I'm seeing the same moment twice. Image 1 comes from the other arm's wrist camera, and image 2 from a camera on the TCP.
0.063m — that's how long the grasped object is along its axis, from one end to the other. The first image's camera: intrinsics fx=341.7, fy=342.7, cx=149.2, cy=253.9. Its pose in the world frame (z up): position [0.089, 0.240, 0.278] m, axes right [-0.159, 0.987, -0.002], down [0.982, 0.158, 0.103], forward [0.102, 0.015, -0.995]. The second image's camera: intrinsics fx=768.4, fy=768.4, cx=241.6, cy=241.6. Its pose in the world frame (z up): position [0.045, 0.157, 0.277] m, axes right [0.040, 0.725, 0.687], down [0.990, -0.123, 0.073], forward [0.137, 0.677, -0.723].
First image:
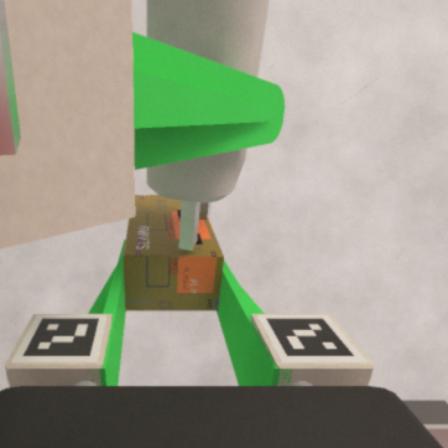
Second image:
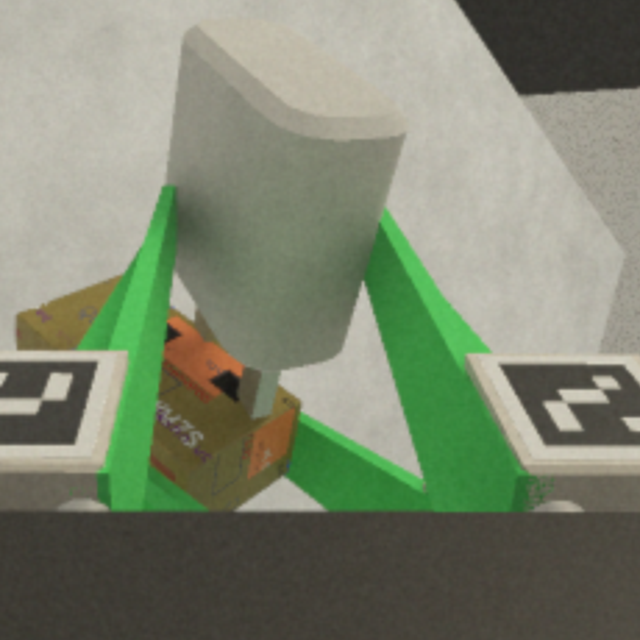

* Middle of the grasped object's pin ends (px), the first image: (196, 230)
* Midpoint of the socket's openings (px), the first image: (188, 225)
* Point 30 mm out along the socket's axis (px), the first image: (193, 134)
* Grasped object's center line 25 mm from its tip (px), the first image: (202, 151)
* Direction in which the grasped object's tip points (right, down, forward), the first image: [-0.01, 0.86, 0.52]
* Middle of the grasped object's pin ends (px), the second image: (229, 368)
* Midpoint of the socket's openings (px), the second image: (195, 356)
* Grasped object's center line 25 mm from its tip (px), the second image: (249, 263)
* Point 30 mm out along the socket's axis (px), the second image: (208, 228)
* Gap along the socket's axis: 1.8 mm
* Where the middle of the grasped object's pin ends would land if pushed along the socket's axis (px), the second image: (228, 375)
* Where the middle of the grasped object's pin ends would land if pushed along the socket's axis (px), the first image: (195, 235)

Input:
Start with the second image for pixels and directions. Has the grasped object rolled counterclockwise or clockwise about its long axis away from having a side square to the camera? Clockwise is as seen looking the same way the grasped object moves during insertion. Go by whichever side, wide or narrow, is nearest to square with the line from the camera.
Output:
Counterclockwise

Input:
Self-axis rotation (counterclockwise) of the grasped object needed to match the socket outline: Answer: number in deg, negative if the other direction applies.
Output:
19.1

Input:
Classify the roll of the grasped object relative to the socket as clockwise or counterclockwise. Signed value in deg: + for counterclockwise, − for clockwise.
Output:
-19.1

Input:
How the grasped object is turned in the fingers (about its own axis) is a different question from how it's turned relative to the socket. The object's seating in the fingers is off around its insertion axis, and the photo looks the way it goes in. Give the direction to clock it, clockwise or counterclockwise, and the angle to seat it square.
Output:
clockwise, 24.5°

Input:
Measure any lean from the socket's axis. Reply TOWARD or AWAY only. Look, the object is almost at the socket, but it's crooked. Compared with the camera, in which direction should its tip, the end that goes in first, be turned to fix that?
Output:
TOWARD

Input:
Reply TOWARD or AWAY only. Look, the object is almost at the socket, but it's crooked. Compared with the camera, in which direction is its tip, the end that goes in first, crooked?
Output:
AWAY

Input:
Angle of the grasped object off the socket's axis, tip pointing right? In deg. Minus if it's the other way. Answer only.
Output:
-2.6

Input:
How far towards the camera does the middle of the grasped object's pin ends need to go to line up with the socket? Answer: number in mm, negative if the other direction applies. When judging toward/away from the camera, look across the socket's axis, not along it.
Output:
-4.5

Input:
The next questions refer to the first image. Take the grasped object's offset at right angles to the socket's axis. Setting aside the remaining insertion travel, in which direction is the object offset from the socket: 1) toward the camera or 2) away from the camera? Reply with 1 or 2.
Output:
1

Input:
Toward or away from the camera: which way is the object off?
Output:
Toward the camera
